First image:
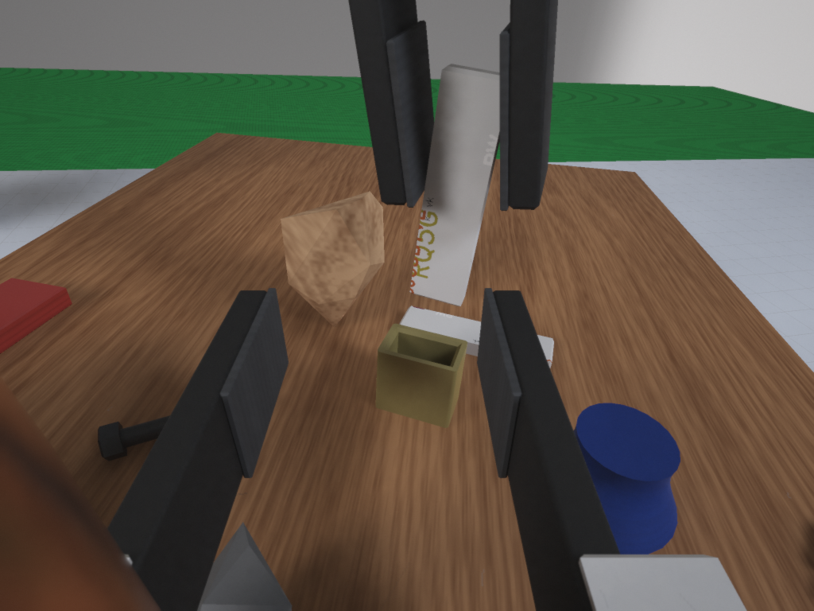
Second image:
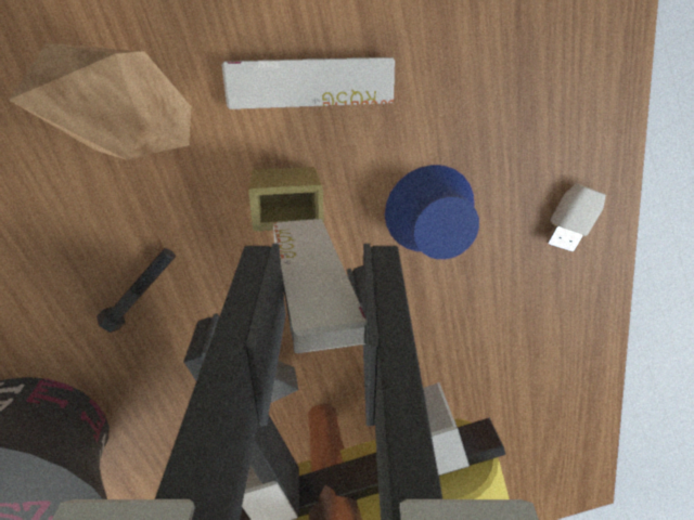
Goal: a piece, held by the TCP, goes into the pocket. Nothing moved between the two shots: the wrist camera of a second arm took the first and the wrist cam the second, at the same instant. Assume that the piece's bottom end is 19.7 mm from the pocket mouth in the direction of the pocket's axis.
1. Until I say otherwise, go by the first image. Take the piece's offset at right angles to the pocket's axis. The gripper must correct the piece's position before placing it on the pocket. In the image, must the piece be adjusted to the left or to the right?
To the left
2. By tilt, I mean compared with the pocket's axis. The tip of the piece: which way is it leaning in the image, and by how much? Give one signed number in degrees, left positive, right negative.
3°
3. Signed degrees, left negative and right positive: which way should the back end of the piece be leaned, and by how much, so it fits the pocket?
-3°
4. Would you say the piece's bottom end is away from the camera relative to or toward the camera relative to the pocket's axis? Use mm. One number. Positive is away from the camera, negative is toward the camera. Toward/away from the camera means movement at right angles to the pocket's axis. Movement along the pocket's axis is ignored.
-0.5
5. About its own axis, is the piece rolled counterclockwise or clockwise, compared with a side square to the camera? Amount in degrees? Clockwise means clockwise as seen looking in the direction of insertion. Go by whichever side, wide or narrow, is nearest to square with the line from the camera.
Clockwise, 9 degrees
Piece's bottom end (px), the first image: (437, 296)
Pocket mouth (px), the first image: (423, 346)
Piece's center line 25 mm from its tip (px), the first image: (451, 220)
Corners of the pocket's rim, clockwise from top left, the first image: (398, 329), (458, 344), (450, 364), (387, 348)
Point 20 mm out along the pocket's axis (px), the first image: (428, 294)
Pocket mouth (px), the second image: (287, 208)
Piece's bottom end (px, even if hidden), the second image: (297, 228)
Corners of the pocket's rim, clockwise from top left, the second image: (257, 195), (315, 192), (316, 220), (260, 223)
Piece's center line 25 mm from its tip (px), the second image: (307, 261)
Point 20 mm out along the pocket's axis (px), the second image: (289, 229)
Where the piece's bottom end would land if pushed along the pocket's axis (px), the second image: (294, 207)
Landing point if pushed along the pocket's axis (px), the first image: (431, 347)
